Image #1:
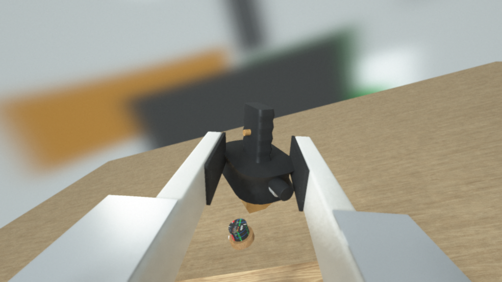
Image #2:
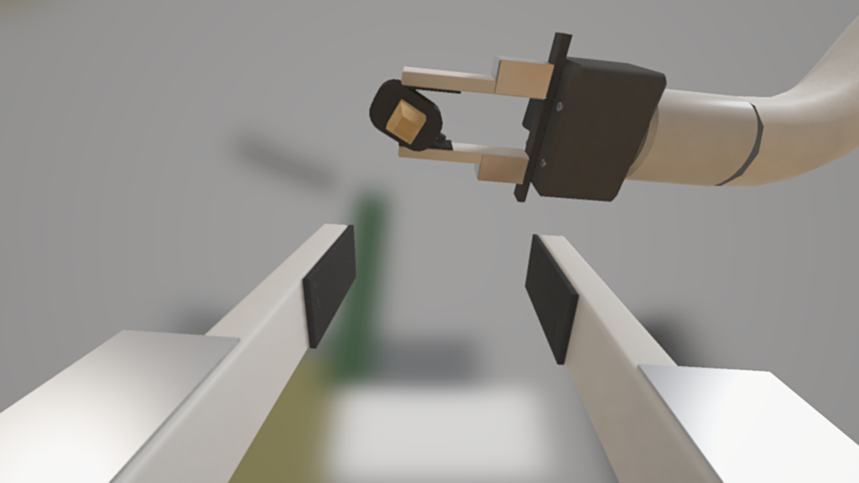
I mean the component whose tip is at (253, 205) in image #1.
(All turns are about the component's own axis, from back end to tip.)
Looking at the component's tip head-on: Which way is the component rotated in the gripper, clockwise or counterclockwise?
clockwise
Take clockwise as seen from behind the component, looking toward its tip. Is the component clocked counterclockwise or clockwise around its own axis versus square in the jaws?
counterclockwise
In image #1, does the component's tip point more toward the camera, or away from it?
away
